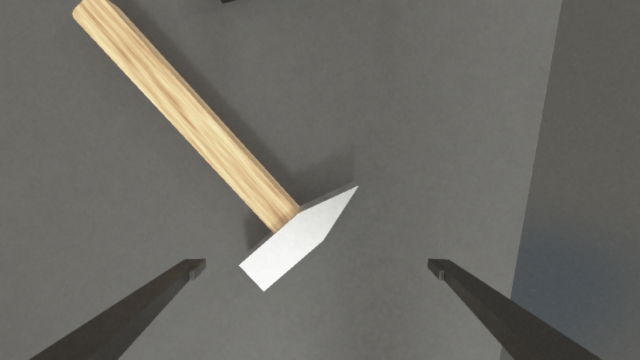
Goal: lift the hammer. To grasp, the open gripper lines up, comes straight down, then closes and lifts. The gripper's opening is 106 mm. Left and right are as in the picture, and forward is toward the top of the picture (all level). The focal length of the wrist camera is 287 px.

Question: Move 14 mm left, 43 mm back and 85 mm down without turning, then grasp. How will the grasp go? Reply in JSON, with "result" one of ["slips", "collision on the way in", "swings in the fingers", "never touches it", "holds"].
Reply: {"result": "slips"}

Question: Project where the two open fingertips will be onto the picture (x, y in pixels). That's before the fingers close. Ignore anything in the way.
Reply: [233, 271] and [367, 271]

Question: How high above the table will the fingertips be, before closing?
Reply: 9 mm
